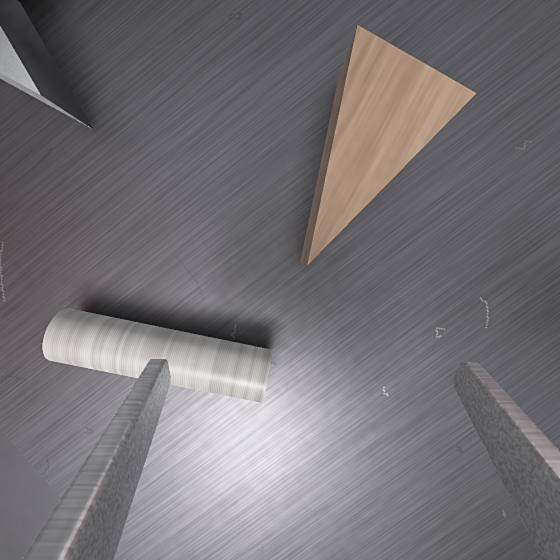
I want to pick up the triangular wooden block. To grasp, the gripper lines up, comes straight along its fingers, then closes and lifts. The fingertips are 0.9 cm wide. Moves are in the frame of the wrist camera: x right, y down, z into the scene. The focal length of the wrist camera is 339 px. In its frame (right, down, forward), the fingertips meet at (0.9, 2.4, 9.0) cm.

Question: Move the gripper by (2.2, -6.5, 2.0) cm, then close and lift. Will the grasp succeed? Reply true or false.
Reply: true

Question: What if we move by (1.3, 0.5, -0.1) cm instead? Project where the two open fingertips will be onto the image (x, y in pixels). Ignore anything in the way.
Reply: (217, 391) and (507, 394)
